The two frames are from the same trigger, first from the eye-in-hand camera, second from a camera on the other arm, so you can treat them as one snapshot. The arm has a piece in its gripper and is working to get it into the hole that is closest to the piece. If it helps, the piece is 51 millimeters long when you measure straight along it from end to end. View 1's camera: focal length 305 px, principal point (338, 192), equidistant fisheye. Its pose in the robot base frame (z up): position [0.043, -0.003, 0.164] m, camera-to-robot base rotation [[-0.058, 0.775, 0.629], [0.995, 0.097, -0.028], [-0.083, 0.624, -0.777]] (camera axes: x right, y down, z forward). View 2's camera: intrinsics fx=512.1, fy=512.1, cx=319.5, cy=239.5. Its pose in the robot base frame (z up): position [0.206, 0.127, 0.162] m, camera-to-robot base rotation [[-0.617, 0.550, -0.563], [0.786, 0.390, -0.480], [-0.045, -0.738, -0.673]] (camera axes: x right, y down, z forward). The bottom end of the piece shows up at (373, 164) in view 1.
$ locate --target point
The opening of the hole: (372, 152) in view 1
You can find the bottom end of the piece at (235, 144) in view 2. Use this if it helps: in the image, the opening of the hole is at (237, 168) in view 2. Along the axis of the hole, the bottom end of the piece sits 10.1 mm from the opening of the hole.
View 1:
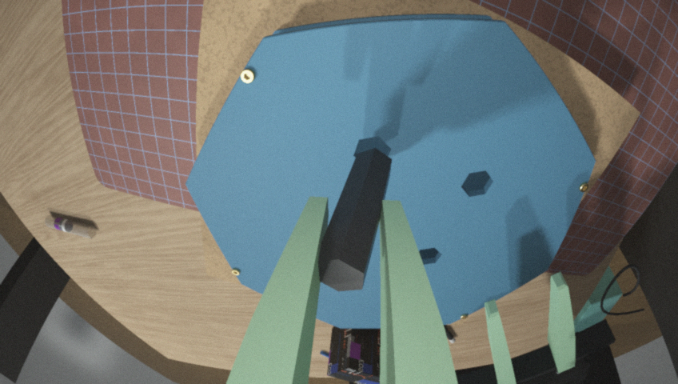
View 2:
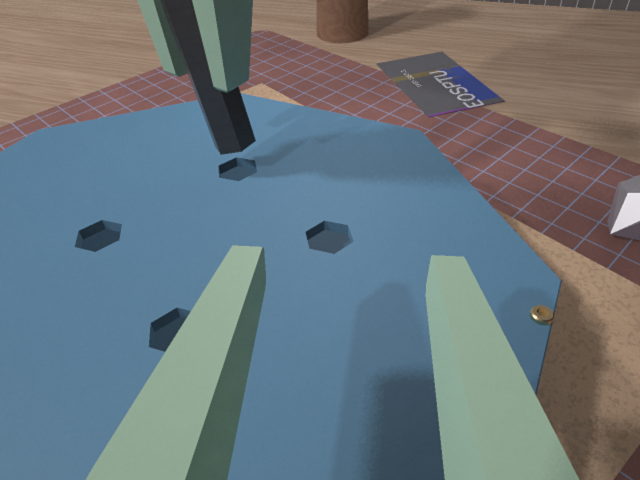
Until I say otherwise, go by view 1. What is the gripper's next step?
Tilt the piece's tail end 10° right, pivoting on its tip. Roll it 15° clockwise, as seen from its tail end. Shift the piece 0.6 mm left and 0.7 mm to the far side. Then guide it straight in.
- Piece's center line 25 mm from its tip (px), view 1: (359, 209)
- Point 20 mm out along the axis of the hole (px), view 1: (372, 182)
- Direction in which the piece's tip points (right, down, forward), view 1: [0.26, -0.63, 0.73]
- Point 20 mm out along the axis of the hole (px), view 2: (228, 119)
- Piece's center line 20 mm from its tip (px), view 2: (216, 89)
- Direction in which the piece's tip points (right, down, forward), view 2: [0.21, 0.77, 0.60]
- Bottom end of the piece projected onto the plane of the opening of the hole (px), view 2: (239, 168)
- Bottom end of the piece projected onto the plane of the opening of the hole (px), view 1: (373, 150)
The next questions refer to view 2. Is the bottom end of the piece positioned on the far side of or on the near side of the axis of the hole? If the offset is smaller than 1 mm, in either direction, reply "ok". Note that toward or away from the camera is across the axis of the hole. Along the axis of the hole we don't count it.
ok
